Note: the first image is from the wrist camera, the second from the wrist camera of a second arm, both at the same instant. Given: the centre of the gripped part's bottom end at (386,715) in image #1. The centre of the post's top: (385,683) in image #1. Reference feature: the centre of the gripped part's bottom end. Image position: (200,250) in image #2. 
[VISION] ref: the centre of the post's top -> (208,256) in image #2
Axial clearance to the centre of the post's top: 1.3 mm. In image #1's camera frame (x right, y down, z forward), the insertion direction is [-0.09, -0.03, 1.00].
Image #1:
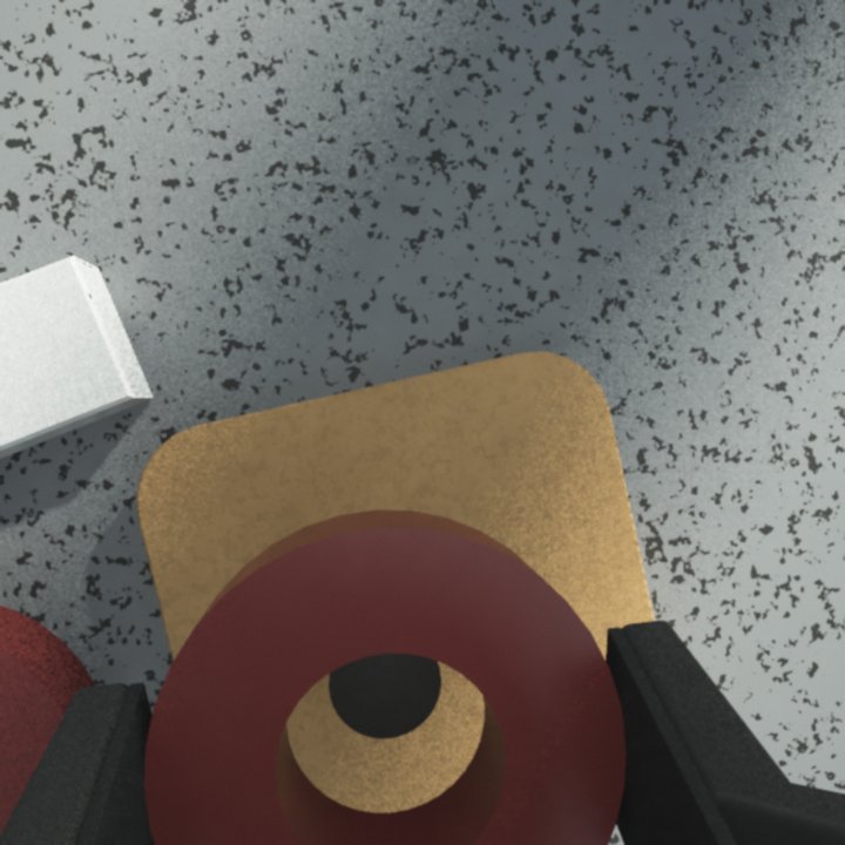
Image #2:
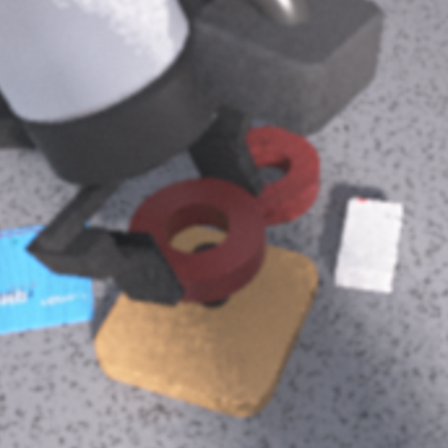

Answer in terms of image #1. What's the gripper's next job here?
It's lined up and straight, so push it straight on.
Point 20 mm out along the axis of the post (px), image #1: (393,759)
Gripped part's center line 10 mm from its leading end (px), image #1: (390,753)
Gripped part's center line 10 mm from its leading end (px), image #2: (197,232)
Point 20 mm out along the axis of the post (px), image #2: (203,220)
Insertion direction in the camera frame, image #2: [0.01, 0.67, 0.75]
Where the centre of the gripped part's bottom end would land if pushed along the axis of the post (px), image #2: (200,252)
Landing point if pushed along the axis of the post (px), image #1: (386,710)
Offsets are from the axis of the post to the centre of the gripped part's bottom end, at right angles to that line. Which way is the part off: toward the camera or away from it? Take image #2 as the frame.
Away from the camera, 2 mm.
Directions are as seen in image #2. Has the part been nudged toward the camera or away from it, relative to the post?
Away from it
